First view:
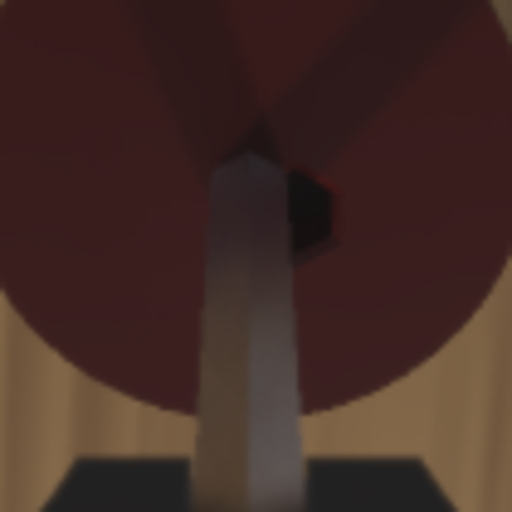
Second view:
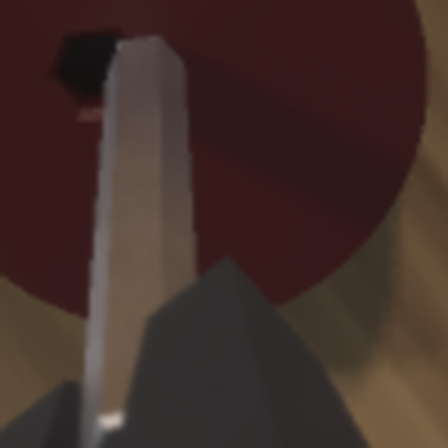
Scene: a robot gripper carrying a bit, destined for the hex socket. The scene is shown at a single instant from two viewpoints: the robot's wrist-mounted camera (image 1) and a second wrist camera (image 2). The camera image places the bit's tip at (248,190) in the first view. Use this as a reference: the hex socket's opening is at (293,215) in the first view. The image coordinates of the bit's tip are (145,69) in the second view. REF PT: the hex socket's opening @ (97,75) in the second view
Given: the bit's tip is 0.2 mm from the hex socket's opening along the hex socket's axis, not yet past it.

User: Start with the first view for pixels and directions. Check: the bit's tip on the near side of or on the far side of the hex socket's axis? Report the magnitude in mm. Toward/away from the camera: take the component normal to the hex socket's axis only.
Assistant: 3 mm to the near side
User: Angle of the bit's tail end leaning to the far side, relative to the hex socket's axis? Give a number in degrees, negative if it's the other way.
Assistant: -0.2
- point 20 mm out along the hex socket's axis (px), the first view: (297,288)
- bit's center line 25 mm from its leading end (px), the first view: (248,279)
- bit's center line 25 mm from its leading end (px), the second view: (144,150)
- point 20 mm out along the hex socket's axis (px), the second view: (91,138)
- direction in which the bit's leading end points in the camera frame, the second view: [0.00, -0.28, 0.96]
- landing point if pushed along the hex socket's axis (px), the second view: (145,68)
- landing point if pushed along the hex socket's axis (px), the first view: (248,189)
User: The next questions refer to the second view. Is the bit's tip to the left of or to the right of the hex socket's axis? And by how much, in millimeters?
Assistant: 5 mm right
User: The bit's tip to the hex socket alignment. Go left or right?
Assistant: left
